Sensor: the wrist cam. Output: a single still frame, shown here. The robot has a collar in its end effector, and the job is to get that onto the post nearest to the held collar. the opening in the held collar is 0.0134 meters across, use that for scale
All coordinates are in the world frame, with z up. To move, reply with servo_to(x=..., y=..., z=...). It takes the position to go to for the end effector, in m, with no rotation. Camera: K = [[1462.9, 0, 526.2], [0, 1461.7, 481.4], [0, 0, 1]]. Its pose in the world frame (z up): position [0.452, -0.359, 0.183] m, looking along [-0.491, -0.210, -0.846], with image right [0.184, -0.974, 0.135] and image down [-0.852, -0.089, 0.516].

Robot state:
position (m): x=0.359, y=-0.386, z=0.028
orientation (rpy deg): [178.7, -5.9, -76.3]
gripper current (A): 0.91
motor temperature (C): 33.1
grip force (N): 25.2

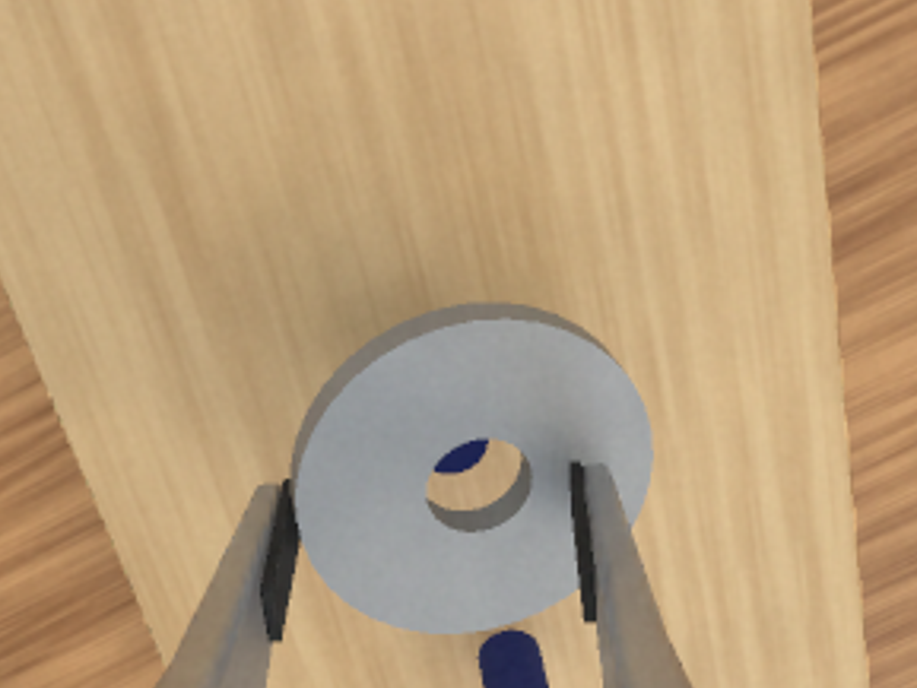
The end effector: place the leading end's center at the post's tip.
servo_to(x=0.359, y=-0.384, z=0.022)
